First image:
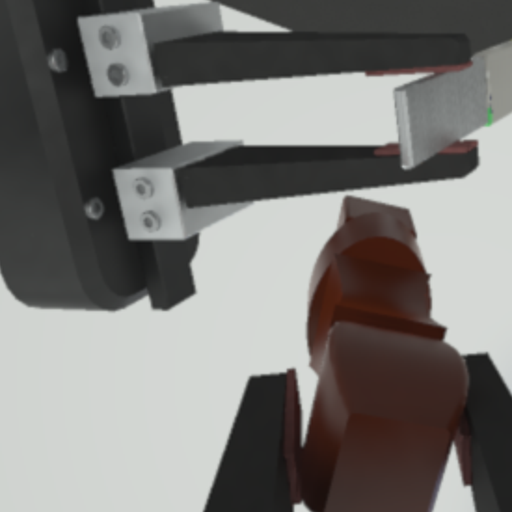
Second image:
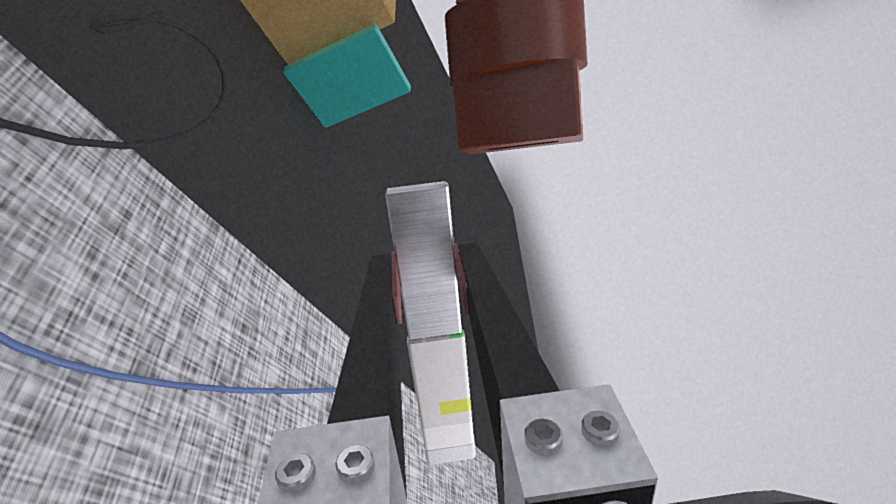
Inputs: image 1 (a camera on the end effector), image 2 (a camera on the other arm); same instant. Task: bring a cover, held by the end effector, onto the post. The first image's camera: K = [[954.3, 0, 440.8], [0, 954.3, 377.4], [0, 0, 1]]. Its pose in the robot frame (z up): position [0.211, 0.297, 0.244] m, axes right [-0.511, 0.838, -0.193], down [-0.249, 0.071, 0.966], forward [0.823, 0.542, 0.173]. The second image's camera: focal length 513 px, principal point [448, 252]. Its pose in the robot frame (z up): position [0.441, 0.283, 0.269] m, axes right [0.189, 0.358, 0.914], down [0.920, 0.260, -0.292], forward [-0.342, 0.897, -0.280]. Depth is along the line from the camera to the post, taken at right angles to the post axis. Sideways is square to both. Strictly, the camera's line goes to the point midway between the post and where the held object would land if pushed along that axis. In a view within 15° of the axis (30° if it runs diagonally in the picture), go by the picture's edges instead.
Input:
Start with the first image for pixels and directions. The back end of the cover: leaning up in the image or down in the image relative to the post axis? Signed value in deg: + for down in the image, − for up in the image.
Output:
14
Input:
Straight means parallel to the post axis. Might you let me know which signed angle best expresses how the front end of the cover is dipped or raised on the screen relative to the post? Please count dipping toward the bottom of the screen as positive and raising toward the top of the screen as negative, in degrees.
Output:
-14°
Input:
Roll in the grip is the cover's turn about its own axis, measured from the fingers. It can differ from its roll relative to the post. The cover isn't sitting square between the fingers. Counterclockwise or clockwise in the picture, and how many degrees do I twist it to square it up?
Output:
Counterclockwise, 18°
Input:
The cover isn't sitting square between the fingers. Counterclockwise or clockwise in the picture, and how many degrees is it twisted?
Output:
Clockwise, 18°
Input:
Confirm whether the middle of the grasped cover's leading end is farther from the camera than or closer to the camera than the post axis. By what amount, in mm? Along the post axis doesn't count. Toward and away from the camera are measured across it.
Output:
farther, 17.9 mm
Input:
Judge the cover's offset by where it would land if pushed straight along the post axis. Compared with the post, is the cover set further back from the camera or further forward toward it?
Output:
Further back
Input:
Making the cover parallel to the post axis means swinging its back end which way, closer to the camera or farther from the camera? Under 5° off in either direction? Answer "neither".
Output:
farther
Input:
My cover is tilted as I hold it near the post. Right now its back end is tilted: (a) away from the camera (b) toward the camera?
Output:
b
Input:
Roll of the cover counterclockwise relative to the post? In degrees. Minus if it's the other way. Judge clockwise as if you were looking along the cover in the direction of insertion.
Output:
-21
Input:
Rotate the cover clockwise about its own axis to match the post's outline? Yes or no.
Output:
no
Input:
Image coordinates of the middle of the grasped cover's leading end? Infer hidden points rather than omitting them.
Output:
[362, 264]
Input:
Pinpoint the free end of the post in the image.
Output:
[402, 129]
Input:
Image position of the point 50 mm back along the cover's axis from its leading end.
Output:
[374, 368]
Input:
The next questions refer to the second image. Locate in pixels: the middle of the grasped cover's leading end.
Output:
[521, 145]
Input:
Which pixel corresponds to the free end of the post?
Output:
[416, 185]
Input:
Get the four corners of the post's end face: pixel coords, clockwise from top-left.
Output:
[387, 188], [445, 181], [445, 183], [387, 190]
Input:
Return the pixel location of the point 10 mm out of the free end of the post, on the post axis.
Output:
[411, 147]
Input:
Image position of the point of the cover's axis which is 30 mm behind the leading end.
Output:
[512, 8]
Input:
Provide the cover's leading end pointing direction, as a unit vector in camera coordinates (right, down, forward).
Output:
[0.09, 0.99, 0.09]
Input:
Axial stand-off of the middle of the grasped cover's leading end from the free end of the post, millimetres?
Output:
10.0 mm
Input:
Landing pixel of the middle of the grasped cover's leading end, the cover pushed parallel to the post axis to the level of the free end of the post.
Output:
[522, 186]
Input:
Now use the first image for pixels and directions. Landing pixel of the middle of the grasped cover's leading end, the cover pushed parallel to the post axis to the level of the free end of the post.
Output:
[383, 250]
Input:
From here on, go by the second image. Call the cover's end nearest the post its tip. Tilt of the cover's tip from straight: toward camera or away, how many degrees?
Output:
Toward, 27°
